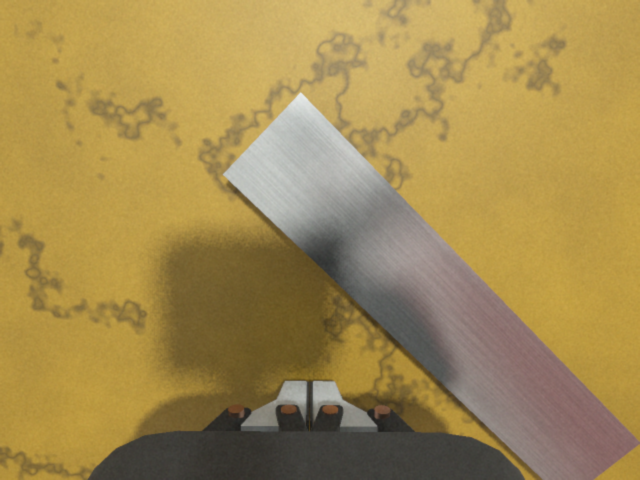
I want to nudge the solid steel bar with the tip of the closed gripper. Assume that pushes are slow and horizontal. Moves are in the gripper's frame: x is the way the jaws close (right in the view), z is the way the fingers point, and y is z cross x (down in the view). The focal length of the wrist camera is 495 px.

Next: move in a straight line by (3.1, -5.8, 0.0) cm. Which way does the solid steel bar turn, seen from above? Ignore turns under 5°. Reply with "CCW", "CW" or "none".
CW

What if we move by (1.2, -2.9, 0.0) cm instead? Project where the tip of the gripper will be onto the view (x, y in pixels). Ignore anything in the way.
(347, 328)
